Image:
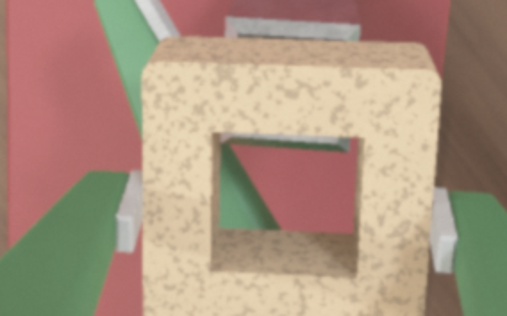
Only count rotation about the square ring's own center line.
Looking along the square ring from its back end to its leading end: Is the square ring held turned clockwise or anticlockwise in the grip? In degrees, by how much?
anticlockwise, 1 deg
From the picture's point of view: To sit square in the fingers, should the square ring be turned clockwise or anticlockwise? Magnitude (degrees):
clockwise, 1 deg
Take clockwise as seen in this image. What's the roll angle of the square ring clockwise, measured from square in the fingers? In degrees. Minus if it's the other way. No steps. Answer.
-1
